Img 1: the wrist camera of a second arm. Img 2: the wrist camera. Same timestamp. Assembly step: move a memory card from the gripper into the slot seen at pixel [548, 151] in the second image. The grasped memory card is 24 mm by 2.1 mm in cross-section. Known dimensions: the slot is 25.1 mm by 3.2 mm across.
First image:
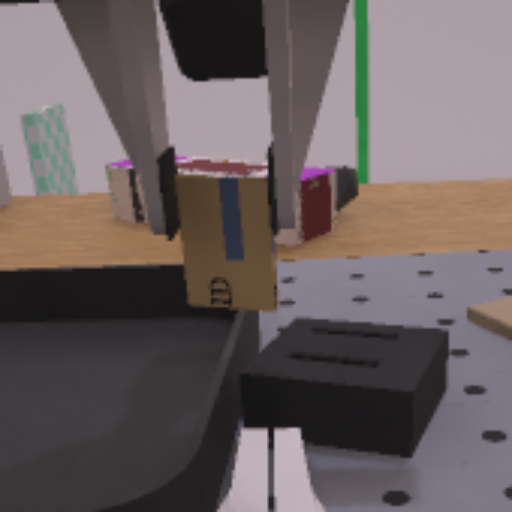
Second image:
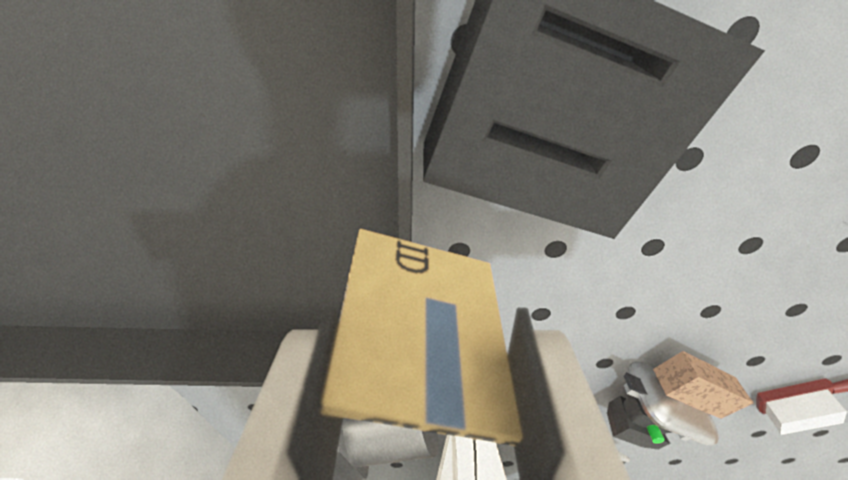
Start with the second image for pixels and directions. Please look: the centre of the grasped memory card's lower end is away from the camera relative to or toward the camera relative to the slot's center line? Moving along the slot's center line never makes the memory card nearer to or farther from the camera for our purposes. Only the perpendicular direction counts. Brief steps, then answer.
The second image: leading end at [425, 250], slot at [548, 151]
The first image: leading end at [233, 307], slot at [332, 359]
Let g be the gap along the axis, d the offset away from the second image's camera, and s the offset to the right in the second image
s ≈ -26.3 mm
In the second image it looks 4.7 mm out along the axis: 0.5 g + 0.82 d + 0.26 s = 4.7
In the first image it looks 13.9 mm out along the axis: 0.92 g - 0.38 d + 0.11 s = 13.9
Solving: g = 19.2 mm, d = 2.3 mm
Answer: Away
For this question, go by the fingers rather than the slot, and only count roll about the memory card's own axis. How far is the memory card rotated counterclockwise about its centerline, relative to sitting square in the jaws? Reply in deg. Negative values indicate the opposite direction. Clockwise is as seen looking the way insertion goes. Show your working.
Across its leading end, its midline runs from [358, 232] to [487, 266]
Square in the fingers, that would run from [357, 250] to [493, 250]
So it's rolled about 19° clockwise
Answer: -19
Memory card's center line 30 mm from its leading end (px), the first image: [222, 185]
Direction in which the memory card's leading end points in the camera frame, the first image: [0.06, 0.87, 0.48]
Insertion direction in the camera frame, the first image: [0.06, 0.87, 0.48]
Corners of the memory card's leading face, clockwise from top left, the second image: [360, 228], [489, 262], [485, 270], [357, 237]
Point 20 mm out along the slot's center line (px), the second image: [578, 206]
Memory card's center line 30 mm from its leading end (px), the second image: [425, 410]
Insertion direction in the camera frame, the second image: [0.00, -0.62, 0.78]
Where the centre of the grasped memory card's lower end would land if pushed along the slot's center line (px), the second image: [425, 193]
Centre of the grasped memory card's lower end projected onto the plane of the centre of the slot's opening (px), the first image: [239, 377]
